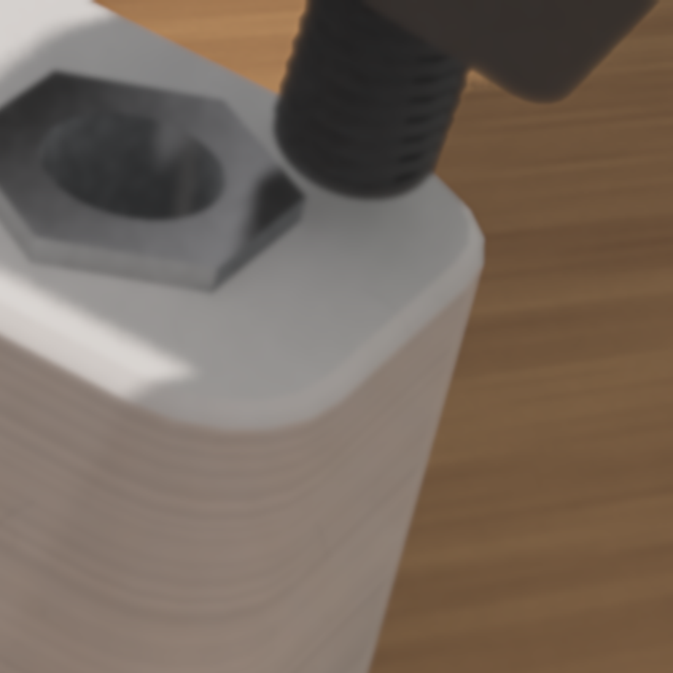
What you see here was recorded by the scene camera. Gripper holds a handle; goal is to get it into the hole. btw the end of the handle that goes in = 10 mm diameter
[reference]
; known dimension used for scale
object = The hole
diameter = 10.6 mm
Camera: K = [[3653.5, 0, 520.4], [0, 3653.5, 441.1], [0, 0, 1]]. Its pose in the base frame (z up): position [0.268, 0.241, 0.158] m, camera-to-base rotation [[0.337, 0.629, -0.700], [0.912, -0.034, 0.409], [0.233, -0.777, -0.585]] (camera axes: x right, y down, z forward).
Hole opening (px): (133, 166)
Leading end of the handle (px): (353, 143)
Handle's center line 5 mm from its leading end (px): (373, 81)
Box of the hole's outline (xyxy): [40, 113, 225, 220]
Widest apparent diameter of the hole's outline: 189 px
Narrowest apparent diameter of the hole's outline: 102 px
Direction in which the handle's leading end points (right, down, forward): [-0.26, 0.64, 0.72]
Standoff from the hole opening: 0.19 cm
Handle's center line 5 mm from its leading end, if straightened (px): (371, 70)
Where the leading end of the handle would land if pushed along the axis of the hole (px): (346, 169)

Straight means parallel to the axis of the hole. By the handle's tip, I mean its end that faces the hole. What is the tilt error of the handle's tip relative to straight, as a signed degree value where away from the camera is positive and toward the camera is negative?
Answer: +11.0°

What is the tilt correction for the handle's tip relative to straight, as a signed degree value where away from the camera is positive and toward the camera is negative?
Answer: -11.0°

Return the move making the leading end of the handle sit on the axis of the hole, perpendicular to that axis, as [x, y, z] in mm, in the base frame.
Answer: [-0.5, -12.8, 0.0]

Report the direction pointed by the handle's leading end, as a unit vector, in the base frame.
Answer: [-0.19, 0.04, -0.98]

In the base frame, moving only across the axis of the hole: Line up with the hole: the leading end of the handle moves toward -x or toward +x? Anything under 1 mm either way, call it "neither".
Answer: neither

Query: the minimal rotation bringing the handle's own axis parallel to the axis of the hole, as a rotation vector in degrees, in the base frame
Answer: [-2, -11, 0]

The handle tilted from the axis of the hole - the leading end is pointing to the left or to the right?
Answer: Left

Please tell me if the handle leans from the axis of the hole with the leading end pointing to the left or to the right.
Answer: Left

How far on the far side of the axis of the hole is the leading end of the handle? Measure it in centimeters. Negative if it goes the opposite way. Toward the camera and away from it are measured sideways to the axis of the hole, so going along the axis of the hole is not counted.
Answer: 0.47

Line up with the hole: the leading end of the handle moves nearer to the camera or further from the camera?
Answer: Nearer
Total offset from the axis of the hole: 1.28 cm
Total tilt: 11.3°
